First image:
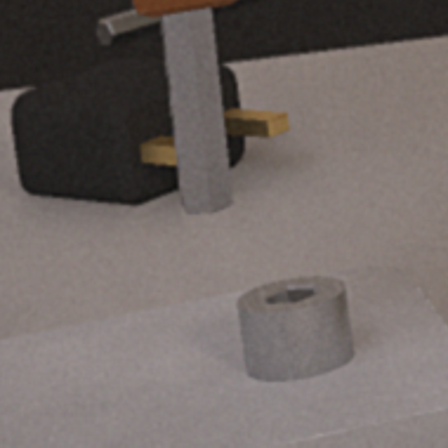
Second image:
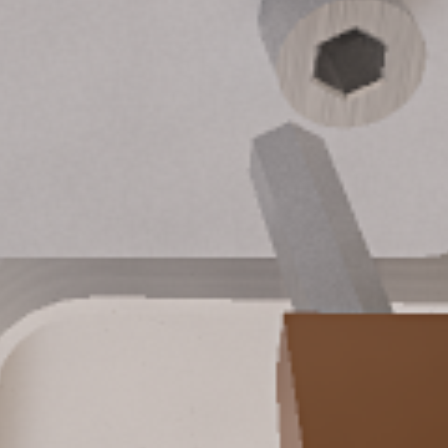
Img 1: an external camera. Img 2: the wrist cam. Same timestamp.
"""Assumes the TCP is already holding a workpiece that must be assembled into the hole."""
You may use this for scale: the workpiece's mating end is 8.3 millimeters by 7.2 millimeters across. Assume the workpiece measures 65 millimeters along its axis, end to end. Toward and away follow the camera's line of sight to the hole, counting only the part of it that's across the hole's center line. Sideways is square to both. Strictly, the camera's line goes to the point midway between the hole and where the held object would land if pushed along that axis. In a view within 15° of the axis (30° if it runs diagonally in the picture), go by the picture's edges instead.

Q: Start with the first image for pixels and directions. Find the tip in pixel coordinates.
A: (207, 207)
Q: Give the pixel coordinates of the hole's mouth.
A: (291, 294)
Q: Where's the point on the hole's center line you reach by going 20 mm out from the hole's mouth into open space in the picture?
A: (274, 168)
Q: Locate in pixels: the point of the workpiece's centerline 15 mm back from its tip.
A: (196, 111)
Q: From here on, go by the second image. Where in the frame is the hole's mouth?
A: (351, 64)
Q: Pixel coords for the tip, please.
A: (284, 152)
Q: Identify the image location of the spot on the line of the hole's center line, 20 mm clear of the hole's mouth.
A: (400, 166)
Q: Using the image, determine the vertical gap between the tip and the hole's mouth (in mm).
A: 16.2
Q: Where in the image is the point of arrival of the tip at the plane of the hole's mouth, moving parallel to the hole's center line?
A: (254, 70)
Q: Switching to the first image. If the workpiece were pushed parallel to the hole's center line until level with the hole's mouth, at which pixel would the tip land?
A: (222, 310)
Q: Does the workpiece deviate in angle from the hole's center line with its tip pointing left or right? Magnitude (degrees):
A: 1 degree left
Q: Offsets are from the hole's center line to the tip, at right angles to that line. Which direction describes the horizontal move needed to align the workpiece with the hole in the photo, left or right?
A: Right
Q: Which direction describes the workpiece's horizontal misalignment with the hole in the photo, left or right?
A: Left
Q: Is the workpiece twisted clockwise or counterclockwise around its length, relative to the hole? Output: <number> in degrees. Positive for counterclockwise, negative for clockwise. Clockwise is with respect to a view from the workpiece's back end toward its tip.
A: 0
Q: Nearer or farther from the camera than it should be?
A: nearer
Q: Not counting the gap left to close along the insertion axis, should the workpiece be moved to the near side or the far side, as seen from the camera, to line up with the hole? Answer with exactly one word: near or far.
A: far
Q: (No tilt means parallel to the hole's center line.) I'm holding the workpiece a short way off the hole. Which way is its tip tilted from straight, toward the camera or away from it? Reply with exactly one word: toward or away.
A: away
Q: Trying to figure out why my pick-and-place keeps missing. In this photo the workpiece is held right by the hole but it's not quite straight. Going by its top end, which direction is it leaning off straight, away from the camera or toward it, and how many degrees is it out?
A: Toward the camera, 2°
